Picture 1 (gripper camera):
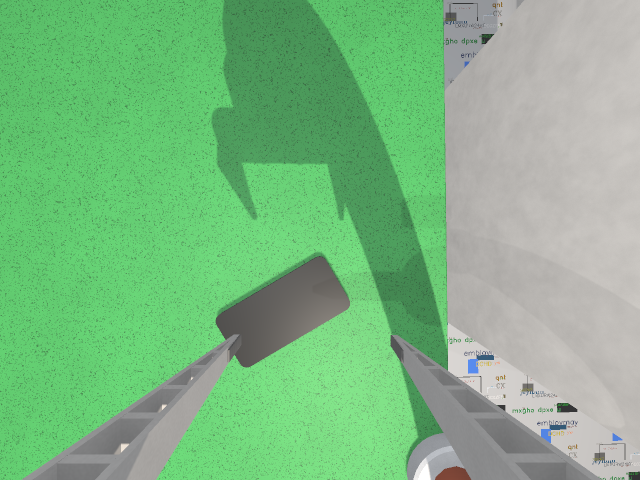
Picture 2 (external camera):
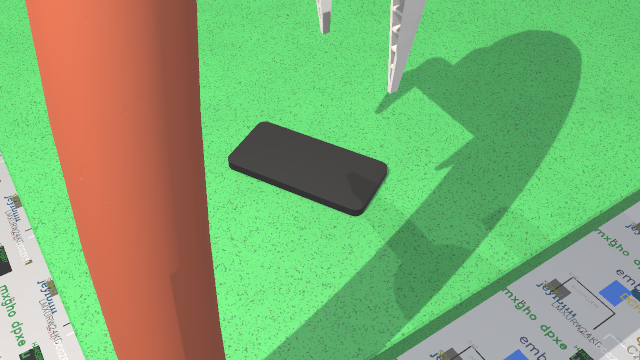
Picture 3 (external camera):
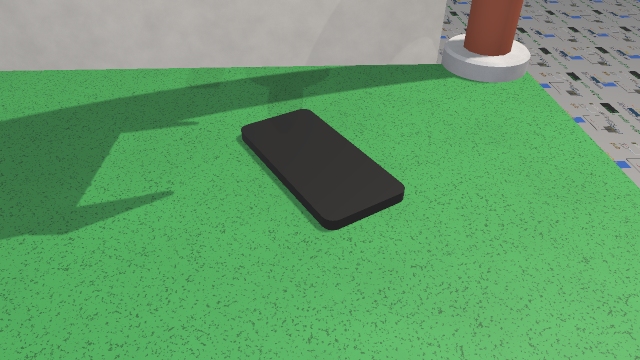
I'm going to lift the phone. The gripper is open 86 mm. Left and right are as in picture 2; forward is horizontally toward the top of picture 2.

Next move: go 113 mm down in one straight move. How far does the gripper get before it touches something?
All the way
